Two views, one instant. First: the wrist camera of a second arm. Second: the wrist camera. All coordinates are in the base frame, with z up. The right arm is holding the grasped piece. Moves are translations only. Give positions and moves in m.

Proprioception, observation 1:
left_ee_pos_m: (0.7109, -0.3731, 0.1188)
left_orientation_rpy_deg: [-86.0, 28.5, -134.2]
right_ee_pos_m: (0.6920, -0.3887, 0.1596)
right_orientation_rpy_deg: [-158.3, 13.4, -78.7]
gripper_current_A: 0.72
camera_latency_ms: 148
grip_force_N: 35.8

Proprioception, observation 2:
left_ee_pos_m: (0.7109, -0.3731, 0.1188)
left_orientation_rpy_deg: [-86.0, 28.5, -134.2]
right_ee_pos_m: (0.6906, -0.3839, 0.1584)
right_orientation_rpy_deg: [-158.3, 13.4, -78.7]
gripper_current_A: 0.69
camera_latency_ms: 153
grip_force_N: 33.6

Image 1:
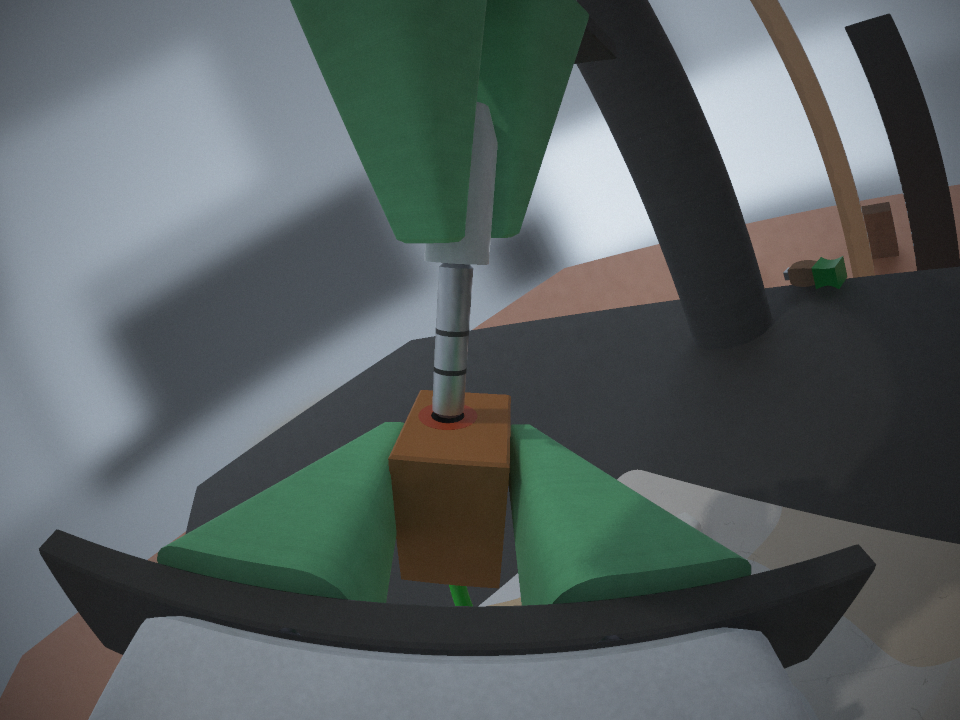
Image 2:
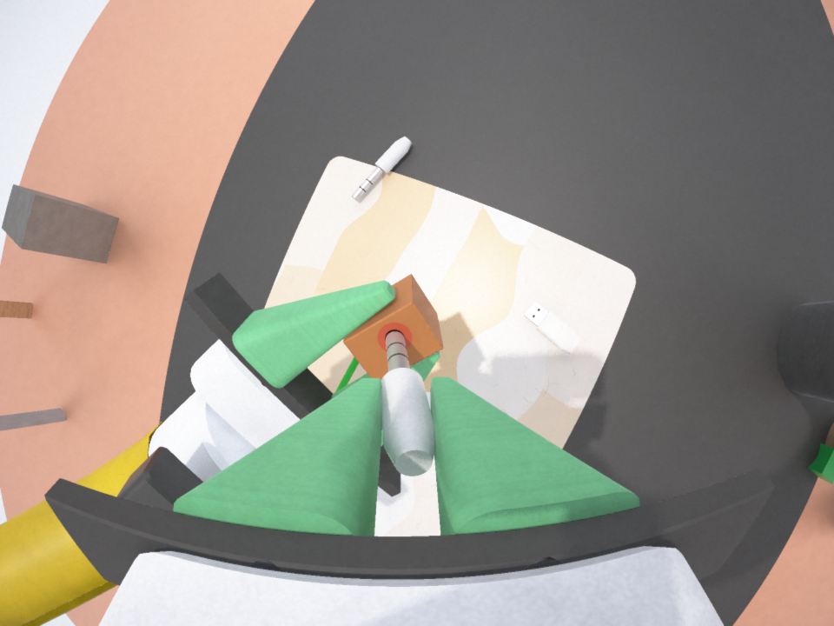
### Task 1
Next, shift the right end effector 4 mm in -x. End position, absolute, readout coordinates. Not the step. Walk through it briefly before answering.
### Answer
Now at (0.6906, -0.3839, 0.1584)
Move by (-0.0040, 0.0000, 0.0000)
x: 0.6906 - 0.0040 = 0.6866
y: -0.3839 + 0.0000 = -0.3839
z: 0.1584 + 0.0000 = 0.1584
=> (0.6866, -0.3839, 0.1584)
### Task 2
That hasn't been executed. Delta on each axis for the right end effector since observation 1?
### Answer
(-0.0014, 0.0048, -0.0012)
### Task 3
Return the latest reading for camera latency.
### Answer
153 ms
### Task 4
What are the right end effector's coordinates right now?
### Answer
(0.6906, -0.3839, 0.1584)
